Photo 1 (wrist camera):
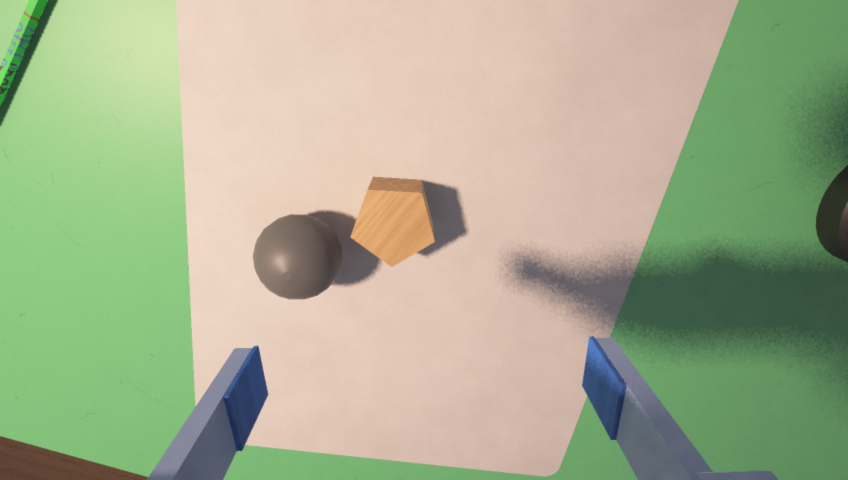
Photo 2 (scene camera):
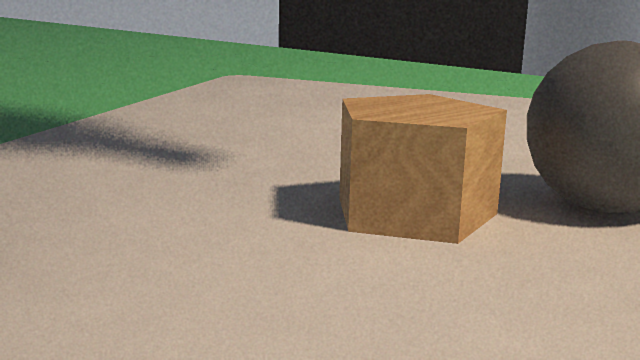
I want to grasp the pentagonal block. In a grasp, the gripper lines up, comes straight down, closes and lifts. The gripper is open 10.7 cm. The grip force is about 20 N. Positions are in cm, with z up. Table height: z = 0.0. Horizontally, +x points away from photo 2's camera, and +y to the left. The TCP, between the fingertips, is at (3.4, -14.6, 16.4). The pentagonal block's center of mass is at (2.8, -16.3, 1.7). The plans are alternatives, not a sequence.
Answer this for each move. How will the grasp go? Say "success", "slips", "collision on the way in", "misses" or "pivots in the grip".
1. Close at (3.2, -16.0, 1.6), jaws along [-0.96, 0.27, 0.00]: success
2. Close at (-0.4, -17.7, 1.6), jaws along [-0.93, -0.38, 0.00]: collision on the way in
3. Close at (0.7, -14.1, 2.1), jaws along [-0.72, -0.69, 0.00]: slips
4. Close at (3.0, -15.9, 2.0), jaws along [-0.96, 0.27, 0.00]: success
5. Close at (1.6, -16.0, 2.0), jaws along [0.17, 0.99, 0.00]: collision on the way in
